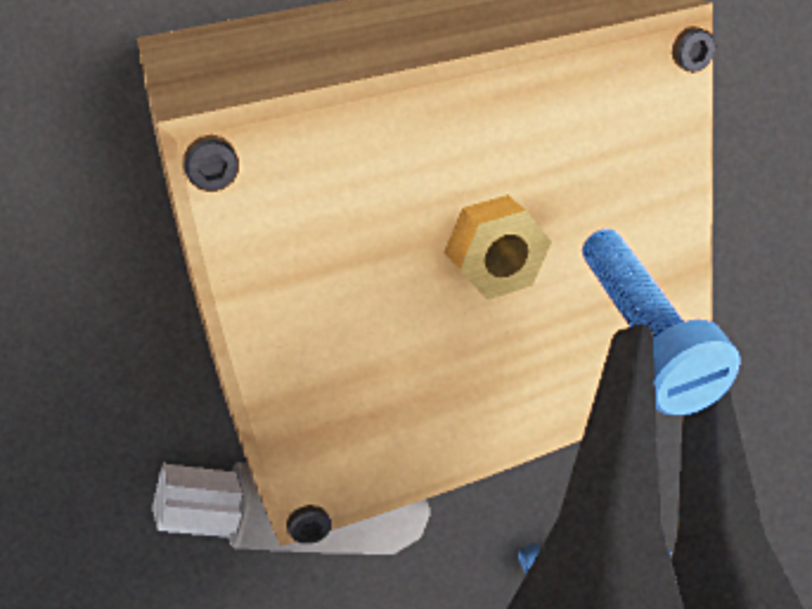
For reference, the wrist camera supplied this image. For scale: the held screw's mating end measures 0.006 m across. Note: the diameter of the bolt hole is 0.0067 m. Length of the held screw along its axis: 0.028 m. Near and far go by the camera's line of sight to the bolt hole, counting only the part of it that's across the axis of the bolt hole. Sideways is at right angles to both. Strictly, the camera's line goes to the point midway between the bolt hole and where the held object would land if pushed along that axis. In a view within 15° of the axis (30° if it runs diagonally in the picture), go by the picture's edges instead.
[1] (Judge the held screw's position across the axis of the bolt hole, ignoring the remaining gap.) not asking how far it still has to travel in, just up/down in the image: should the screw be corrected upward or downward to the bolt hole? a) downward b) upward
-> a
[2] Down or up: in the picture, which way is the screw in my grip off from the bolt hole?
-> up
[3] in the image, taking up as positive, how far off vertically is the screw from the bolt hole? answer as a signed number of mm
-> +10 mm
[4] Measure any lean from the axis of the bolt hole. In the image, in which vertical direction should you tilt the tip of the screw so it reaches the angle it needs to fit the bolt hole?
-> Down
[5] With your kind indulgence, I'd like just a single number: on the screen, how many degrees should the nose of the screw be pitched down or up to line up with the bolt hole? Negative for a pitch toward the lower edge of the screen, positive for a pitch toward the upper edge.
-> -11°
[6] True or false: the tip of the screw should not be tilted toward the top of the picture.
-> True
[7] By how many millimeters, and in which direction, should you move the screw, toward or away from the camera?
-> 5 mm toward the camera
